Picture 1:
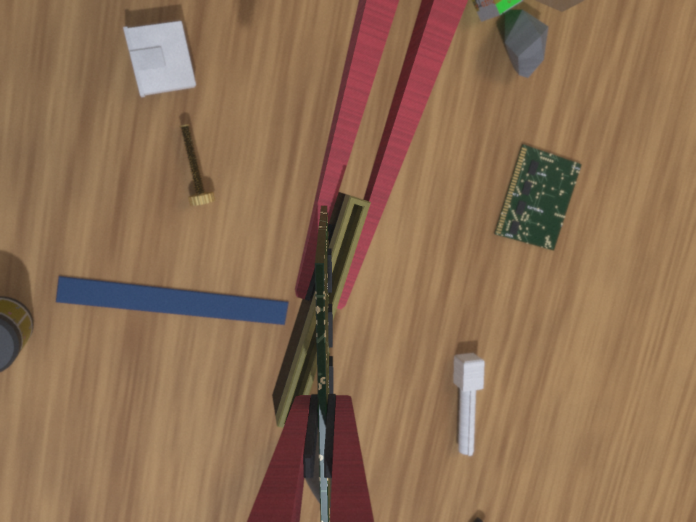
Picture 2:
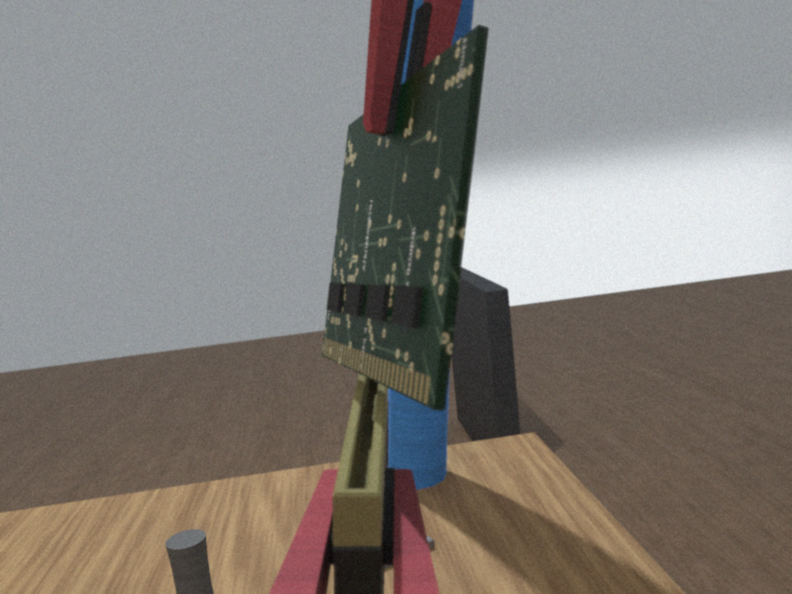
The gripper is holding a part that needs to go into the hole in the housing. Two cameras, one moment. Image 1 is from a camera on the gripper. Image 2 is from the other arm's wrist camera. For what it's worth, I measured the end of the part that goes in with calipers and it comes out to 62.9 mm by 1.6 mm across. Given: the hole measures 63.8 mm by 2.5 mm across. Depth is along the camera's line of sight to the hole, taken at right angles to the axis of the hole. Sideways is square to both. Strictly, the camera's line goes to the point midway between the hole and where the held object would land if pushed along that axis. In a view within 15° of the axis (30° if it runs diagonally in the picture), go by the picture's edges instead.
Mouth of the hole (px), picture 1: [323, 316]
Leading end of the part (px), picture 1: [326, 322]
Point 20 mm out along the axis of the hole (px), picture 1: [335, 338]
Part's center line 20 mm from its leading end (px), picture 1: [325, 355]
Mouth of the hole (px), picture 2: [368, 408]
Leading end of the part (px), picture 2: [367, 376]
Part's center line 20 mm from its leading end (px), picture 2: [381, 260]
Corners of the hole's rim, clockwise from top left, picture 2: [368, 362], [380, 362], [367, 487], [347, 487]
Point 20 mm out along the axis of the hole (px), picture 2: [367, 293]
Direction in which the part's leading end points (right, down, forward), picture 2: [-0.11, 0.99, -0.01]
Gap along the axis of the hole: 5.6 mm
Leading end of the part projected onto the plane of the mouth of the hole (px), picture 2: [368, 408]
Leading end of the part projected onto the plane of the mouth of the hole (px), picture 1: [323, 317]
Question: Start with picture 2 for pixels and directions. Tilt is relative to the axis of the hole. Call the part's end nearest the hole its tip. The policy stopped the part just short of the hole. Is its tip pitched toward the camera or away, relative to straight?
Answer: Its tip is pitched toward the camera.
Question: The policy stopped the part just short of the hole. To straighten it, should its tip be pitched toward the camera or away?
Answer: Its tip should be pitched away from the camera.
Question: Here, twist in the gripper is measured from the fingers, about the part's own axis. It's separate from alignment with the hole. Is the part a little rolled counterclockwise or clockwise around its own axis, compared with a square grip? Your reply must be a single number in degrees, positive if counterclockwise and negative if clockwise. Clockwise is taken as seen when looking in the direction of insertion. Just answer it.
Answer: 0
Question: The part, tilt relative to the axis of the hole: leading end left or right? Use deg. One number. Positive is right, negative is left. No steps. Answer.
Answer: -7
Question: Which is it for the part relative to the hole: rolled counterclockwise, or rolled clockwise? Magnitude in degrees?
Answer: 19° counterclockwise
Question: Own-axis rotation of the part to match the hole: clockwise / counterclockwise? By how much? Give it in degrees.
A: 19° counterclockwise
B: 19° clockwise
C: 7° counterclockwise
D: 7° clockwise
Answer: B
